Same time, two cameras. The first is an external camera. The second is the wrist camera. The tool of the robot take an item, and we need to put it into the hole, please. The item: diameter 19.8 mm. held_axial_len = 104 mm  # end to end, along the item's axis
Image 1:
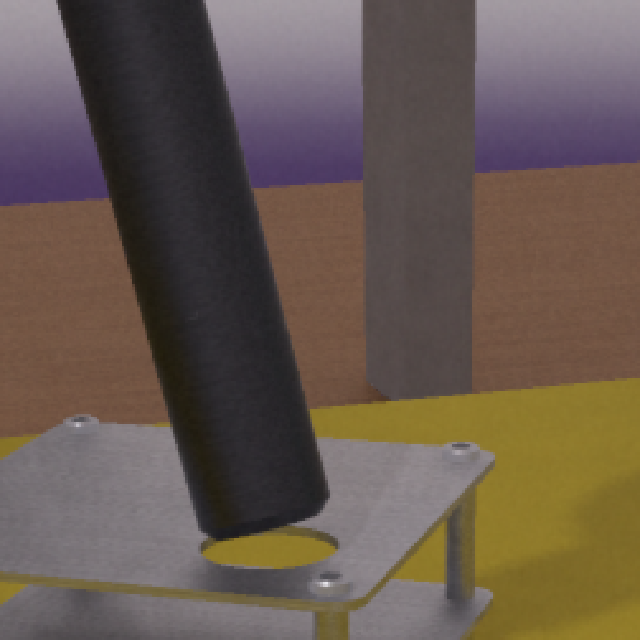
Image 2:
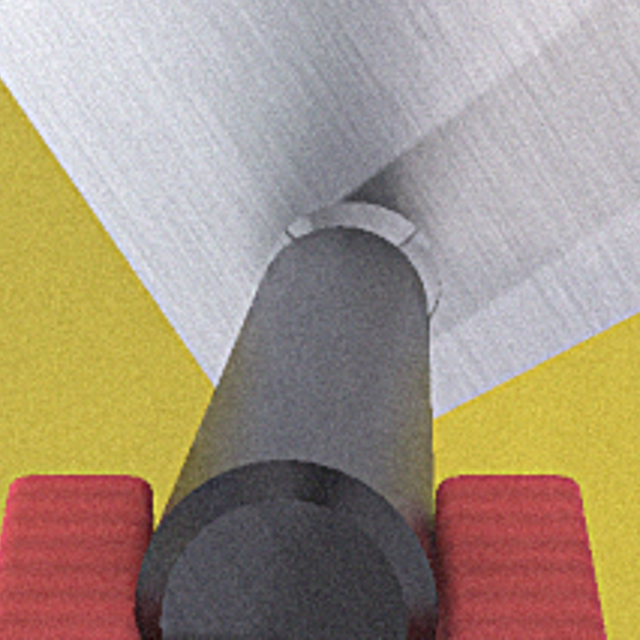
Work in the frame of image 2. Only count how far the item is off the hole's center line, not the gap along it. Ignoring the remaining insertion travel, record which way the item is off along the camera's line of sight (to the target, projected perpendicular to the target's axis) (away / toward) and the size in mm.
Away, 1 mm
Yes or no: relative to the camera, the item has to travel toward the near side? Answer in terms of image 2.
Yes
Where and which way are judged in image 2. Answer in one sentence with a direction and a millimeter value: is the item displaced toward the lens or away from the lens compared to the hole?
It is displaced 1 mm away from the lens.
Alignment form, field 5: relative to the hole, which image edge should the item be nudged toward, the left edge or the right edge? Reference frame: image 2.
Right edge
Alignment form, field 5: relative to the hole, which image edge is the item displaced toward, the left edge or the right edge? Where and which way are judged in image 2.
Left edge
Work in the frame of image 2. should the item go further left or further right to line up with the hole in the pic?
further right
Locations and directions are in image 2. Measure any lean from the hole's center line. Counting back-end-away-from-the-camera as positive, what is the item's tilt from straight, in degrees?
-18 degrees
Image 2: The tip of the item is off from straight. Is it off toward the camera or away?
away
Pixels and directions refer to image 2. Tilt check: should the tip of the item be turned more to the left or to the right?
left
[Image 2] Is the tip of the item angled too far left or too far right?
Too far right
